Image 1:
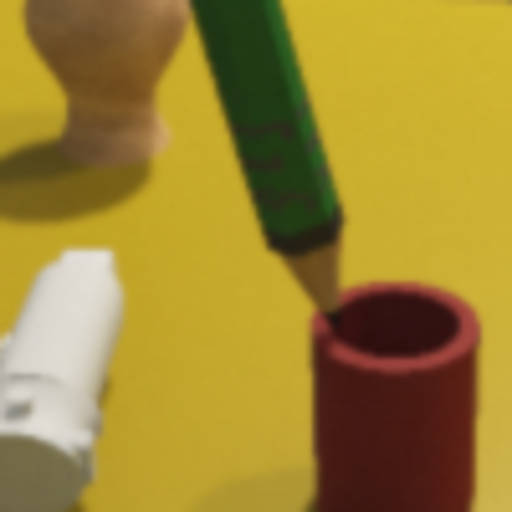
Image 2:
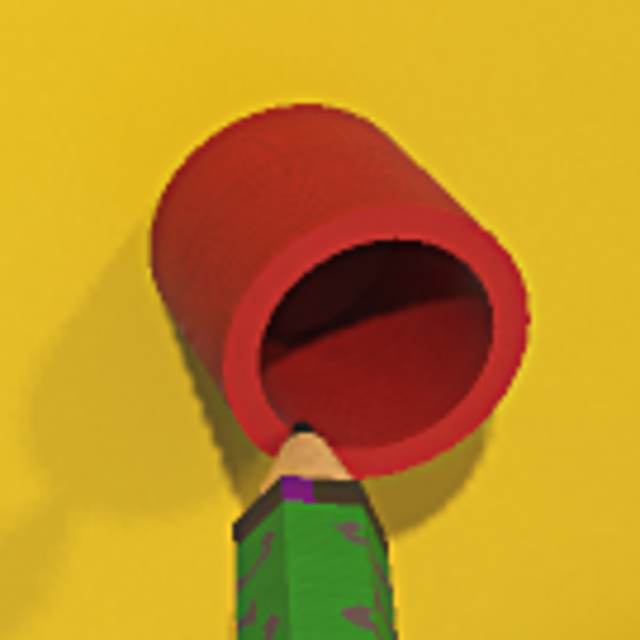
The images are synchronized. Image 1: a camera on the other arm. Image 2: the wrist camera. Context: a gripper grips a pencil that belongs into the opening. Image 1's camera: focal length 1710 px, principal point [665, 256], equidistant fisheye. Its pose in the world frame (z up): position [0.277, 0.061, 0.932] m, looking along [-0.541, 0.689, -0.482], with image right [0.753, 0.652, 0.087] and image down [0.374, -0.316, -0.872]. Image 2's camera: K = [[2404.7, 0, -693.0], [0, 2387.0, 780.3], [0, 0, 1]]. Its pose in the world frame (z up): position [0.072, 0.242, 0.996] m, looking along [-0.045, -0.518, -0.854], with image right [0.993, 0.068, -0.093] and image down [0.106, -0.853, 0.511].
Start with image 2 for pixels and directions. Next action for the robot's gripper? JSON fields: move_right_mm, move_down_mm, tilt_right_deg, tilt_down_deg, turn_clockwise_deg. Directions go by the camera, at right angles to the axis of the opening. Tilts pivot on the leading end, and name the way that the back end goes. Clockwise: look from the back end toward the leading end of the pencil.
{"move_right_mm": 4.0, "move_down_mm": -6.4, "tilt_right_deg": 10, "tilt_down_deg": -11, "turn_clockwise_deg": 0}
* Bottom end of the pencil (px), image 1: [336, 328]
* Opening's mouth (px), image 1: [395, 323]
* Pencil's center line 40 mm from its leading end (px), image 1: [246, 40]
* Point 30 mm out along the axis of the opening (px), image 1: [398, 105]
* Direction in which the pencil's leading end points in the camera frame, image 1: [0.17, 0.84, 0.52]
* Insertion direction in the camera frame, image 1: [-0.09, 0.87, 0.48]
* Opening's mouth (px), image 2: [375, 346]
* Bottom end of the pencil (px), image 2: [302, 425]
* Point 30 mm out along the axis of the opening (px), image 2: [510, 513]
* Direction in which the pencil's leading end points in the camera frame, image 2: [0.26, -0.65, 0.71]
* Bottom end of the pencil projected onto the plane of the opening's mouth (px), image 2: [301, 424]
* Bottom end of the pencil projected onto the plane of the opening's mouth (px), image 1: [336, 330]
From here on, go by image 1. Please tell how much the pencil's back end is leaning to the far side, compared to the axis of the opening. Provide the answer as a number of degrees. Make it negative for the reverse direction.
-0.8
